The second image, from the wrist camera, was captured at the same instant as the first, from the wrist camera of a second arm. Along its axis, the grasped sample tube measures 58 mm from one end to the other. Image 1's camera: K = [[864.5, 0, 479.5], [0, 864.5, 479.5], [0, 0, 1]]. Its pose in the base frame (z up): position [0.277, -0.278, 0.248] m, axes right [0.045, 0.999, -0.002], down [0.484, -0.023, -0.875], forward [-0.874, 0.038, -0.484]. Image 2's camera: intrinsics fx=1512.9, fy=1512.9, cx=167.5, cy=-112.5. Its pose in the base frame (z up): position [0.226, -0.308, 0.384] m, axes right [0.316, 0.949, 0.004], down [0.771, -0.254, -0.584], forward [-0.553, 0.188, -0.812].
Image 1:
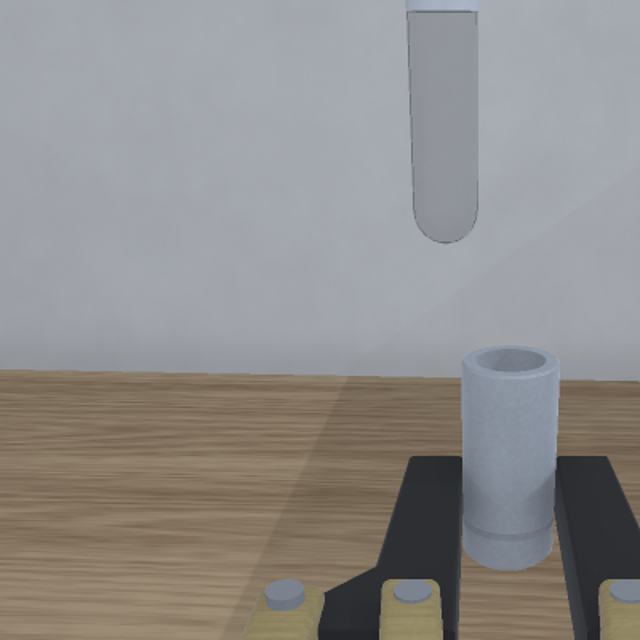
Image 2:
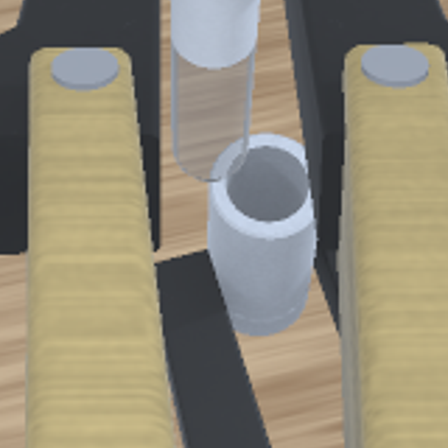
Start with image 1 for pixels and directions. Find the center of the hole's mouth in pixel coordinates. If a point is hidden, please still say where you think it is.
[510, 360]

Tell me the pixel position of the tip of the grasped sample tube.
[446, 242]

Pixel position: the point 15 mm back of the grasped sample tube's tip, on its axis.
[444, 128]

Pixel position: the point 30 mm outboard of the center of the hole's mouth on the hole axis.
[514, 154]

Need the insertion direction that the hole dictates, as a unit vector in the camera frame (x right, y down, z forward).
[0.00, 0.89, 0.45]

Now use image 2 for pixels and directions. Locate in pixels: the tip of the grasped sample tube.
[209, 160]

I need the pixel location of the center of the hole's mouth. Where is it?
[267, 183]

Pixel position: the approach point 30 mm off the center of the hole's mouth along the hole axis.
[279, 64]

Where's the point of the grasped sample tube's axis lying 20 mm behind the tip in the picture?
[212, 74]

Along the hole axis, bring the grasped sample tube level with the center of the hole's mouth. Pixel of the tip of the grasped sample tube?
[207, 229]

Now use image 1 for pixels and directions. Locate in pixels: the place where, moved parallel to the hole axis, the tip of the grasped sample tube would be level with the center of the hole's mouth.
[448, 368]

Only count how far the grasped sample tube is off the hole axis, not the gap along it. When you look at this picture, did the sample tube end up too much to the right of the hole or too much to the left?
left

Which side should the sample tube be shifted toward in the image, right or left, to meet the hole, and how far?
Right, 10 mm

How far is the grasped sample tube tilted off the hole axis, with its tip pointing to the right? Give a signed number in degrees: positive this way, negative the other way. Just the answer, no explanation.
0

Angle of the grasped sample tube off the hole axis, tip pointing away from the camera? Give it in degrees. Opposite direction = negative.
0

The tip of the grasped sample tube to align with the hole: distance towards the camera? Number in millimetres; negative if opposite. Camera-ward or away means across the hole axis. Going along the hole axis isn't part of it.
-4

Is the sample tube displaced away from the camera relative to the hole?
No

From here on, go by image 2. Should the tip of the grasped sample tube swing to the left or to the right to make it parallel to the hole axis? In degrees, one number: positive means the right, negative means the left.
0

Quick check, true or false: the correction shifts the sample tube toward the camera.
False

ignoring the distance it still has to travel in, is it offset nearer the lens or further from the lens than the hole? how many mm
nearer the lens, 7 mm
